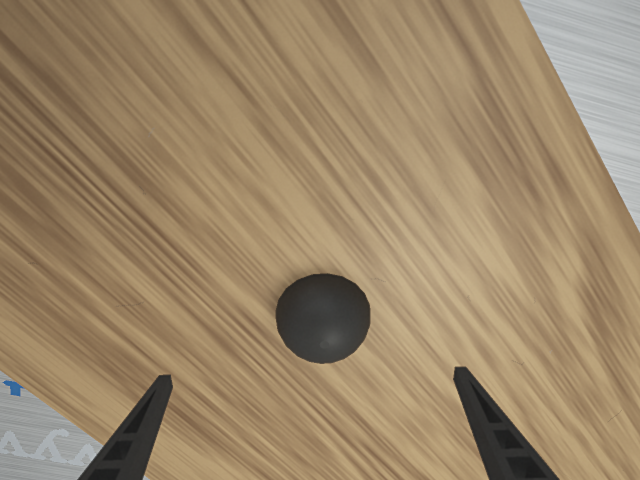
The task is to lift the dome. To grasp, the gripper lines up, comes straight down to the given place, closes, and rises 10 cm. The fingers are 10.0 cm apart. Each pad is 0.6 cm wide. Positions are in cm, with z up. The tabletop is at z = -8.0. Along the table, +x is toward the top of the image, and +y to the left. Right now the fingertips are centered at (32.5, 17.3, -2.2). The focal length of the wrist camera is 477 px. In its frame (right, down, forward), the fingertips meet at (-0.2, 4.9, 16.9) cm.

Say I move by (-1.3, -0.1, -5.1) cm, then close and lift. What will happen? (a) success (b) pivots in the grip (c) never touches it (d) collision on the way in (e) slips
a

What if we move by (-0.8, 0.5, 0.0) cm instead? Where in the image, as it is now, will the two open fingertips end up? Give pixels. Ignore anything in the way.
(160, 397) and (437, 389)

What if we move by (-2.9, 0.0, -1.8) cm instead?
(192, 403) and (433, 397)

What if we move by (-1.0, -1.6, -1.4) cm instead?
(224, 376) and (481, 369)

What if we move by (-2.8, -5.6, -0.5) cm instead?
(328, 426) and (582, 419)

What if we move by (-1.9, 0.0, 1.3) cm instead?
(169, 449) and (457, 441)

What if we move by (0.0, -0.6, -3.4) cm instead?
(208, 323) and (446, 317)
